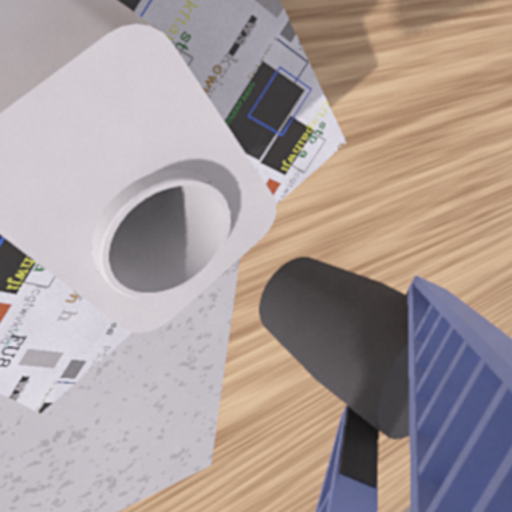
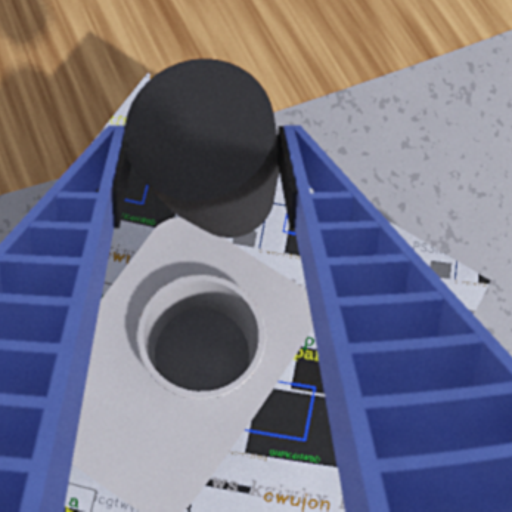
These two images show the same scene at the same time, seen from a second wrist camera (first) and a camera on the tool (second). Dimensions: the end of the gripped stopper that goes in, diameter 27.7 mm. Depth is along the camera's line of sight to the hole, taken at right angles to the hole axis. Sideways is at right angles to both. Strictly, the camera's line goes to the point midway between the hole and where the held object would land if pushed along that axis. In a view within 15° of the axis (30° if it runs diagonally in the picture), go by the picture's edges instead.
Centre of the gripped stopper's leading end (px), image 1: (293, 295)
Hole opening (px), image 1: (170, 240)
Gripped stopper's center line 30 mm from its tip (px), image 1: (376, 348)
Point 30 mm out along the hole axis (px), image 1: (243, 316)
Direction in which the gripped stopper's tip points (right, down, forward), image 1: [-0.73, -0.34, 0.60]
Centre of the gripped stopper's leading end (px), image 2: (230, 195)
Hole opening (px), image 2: (201, 335)
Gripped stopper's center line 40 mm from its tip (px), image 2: (202, 136)
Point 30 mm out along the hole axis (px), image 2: (200, 317)
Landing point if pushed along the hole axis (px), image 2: (229, 209)
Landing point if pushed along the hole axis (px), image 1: (267, 270)
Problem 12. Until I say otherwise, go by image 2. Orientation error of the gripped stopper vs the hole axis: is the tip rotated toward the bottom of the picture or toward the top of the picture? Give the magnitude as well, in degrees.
Up, 1°
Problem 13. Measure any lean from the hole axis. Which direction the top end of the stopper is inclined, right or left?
It is inclined to the left.
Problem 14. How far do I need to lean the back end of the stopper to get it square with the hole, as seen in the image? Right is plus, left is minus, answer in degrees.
10°
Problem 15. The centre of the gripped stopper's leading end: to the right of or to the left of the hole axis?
Right
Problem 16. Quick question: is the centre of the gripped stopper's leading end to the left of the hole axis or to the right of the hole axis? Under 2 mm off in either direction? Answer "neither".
Right
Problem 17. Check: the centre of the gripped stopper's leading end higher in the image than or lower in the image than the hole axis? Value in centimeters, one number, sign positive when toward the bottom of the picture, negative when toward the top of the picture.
-3.30
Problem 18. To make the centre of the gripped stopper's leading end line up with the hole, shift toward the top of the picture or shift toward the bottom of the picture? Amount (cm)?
Down, 3.30 cm
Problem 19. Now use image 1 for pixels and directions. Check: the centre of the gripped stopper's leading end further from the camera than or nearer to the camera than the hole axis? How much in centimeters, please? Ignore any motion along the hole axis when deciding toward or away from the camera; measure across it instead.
Further, 3.19 cm
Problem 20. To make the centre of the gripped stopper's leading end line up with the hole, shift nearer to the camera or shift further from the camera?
Nearer
